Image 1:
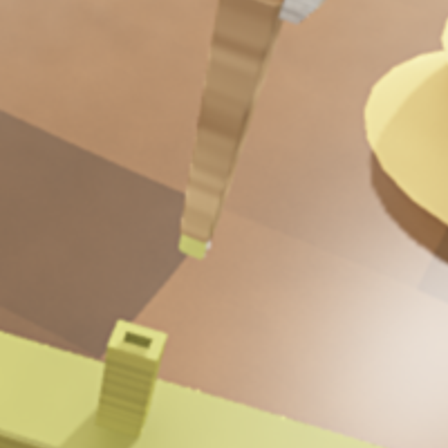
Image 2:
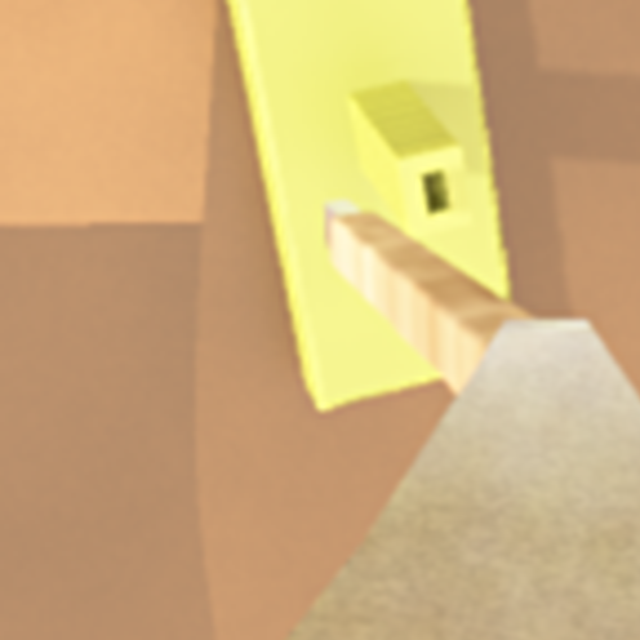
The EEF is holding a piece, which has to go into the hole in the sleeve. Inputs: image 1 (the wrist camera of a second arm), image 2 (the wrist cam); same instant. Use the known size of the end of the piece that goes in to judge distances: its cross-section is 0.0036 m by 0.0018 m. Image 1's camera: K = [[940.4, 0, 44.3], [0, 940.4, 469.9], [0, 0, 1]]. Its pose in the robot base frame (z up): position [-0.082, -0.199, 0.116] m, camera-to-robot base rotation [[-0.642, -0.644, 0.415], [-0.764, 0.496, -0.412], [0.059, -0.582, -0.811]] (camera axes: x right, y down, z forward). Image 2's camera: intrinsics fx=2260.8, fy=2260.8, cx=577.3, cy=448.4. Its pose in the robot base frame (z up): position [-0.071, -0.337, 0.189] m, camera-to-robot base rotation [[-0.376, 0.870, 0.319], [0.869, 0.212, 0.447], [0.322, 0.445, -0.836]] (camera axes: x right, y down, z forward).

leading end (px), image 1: (192, 252)
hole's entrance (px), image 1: (137, 339)
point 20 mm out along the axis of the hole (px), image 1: (161, 221)
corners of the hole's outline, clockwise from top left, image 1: (126, 330), (153, 338), (149, 349), (122, 341)
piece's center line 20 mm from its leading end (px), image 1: (221, 135)
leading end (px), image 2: (332, 219)
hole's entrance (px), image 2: (435, 192)
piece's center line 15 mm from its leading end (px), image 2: (410, 285)
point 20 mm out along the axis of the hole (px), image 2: (509, 287)
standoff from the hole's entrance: 8 mm
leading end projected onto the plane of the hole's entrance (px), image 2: (307, 181)
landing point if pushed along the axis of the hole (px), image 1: (181, 298)
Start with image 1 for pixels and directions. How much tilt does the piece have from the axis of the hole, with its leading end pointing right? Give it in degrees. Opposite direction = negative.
0
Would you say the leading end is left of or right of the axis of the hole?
right
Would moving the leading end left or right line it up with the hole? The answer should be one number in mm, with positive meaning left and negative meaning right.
5
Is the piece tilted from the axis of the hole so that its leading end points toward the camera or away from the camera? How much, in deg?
8° away
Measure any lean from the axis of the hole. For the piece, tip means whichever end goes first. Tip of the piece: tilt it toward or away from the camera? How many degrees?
Toward, 8°
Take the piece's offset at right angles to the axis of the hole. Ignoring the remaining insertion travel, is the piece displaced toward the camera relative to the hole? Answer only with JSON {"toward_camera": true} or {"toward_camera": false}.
{"toward_camera": false}
